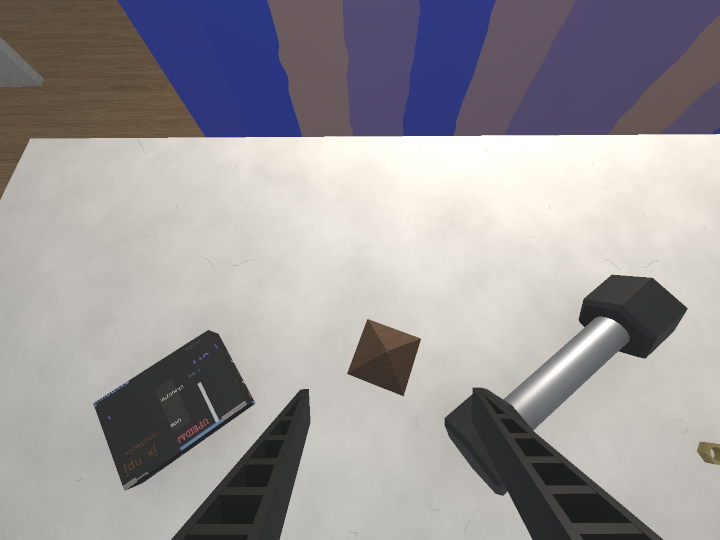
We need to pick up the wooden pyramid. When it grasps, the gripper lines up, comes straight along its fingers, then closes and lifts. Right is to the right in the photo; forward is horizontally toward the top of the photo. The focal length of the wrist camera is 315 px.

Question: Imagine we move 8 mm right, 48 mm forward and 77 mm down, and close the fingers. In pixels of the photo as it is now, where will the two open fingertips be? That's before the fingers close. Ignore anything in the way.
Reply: [342, 330] and [442, 329]

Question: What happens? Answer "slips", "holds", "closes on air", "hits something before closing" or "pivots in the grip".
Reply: slips
